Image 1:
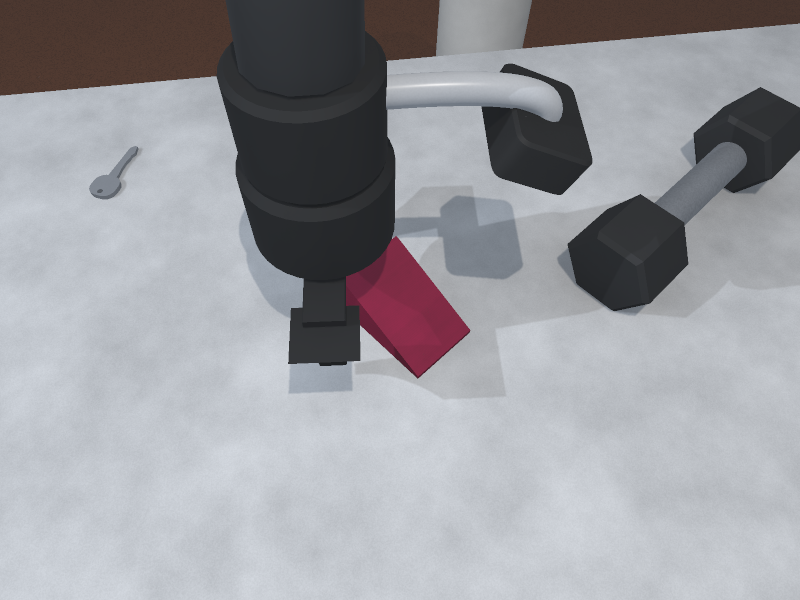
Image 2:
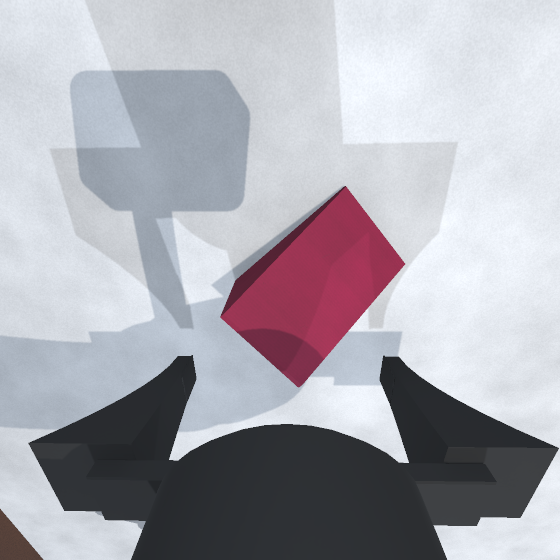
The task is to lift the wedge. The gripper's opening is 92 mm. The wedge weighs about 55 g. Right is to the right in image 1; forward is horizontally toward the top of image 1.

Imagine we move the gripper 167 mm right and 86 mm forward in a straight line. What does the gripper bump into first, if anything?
The wedge
